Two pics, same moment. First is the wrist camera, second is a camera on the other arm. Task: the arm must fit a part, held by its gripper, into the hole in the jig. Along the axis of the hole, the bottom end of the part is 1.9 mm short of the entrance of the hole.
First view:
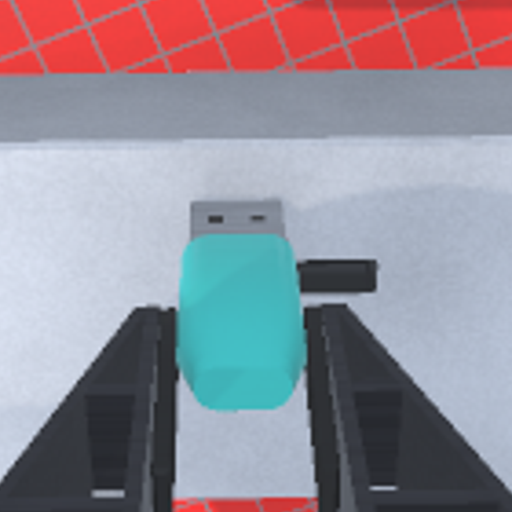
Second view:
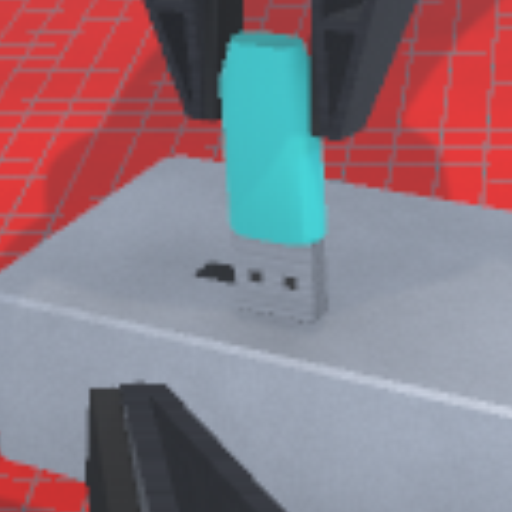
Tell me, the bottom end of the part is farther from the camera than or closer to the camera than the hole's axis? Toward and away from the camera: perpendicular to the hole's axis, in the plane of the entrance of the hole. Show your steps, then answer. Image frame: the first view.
The first view: tip at (236, 215), hole at (331, 277)
The second view: tip at (282, 310), hole at (238, 276)
Let g be the gap along the axis, d the offset away from the first view's camera, and s the offset to the right in the first view
s ≈ -11.7 mm
In the first view it looks -10.1 mm out along the axis: 0.49 g + 0.87 d + 0.06 s = -10.1
In the second view it looks -5.0 mm out along the axis: 0.9 g + 0.39 d + 0.18 s = -5.0
Solving: g = 1.9 mm, d = -11.9 mm
Answer: Closer
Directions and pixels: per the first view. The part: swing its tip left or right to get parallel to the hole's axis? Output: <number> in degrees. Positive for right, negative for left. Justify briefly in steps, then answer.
Tip at (236, 215)
30 mm back along its center line: (240, 335)
If it were straight, that would be at (240, 335)
The difference has a component of 0.0 px left
At about 9.15 px/mm, that's 0.0 / 9.15 = 0.0 mm
Its rear end leans asin(0.0 / 30) = 0° that way
Answer: 0
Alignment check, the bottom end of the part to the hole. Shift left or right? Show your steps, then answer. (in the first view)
Tip at (236, 215), hole at (331, 277)
Gap along the axis ≈ 1.9 mm
Pushed straight in, it lands at (236, 208)
Its miss has a component of 86.3 px left
Scale that way ≈ 7.38 px/mm
Offset = 86.3 / 7.38 = 11.7 mm
Answer: Right
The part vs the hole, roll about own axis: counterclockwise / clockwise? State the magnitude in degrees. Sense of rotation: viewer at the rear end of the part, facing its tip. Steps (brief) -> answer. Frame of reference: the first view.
Across its tip, its midline runs from (191, 216) to (281, 214)
Matched to the hole, that would run from (191, 215) to (281, 214)
So it's rolled about 0°
Answer: 0°
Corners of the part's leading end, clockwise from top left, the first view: (190, 200), (281, 199), (281, 229), (191, 231)
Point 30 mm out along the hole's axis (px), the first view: (354, 405)
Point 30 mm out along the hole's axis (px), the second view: (226, 85)
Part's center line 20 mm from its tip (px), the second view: (274, 178)
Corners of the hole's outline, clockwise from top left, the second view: (192, 275), (209, 261), (286, 276), (268, 291)
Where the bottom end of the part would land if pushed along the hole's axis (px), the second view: (283, 322)
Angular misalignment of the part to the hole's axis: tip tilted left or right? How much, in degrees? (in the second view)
0°
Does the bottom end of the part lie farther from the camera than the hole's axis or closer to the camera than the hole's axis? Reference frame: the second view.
Closer
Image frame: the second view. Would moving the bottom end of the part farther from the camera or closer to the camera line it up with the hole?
Farther
